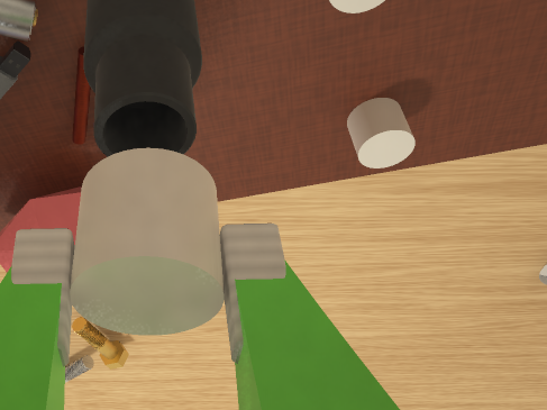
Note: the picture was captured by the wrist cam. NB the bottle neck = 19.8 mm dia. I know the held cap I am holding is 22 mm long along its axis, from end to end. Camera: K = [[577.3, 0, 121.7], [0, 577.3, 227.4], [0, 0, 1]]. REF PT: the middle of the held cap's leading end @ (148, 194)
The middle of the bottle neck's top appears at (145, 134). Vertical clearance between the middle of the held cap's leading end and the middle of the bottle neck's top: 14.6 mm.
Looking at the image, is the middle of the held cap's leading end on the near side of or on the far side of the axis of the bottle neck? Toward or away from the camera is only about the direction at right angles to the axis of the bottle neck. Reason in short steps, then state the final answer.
Leading end at (148, 194), bottle neck at (145, 134)
Gap along the axis ≈ 14.6 mm
Pushed straight on, it lands at (146, 137)
Its miss has a component of 3.5 px to the far side
Scale that way ≈ 3.8 px/mm
Offset = 3.5 / 3.8 = 0.9 mm
Answer: Far side

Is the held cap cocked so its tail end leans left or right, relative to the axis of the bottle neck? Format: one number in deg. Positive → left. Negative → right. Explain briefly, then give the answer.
Leading end at (148, 194)
20 mm back along its center line: (146, 291)
If it were straight, that would be at (152, 291)
The difference has a component of 5.7 px left
At about 6.36 px/mm, that's 5.7 / 6.36 = 0.9 mm
Its tail end leans asin(0.9 / 20) = 3° that way, so its leading end points right
Answer: 3

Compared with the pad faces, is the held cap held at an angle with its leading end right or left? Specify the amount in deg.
Right, 3°

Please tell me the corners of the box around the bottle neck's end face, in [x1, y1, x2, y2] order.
[93, 93, 196, 169]

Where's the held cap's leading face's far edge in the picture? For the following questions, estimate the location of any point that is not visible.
(150, 235)

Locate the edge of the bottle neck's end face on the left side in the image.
(93, 136)

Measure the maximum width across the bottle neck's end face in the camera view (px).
103 px

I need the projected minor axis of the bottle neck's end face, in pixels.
75 px

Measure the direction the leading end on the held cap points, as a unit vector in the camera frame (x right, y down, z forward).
[0.04, -0.79, 0.61]

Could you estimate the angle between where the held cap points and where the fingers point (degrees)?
3°
